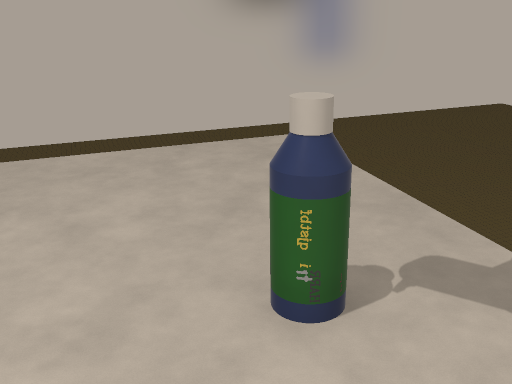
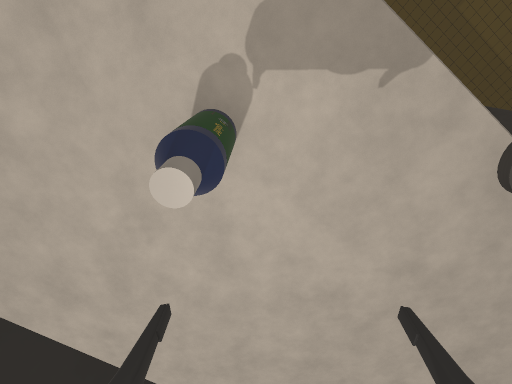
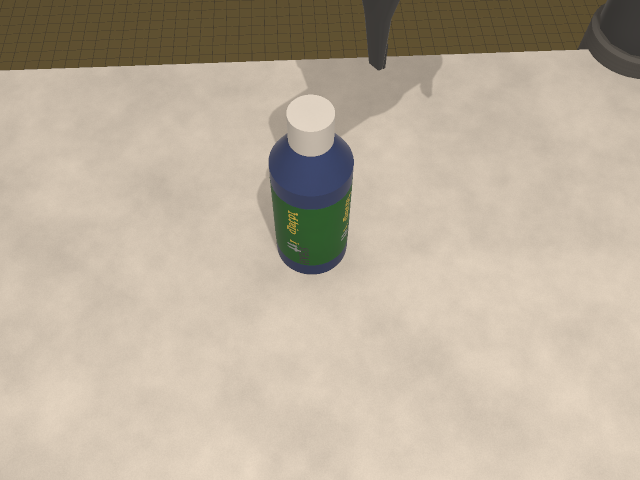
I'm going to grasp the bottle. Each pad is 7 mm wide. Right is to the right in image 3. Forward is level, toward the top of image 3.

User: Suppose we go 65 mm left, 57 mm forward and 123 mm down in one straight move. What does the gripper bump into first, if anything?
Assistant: The bottle
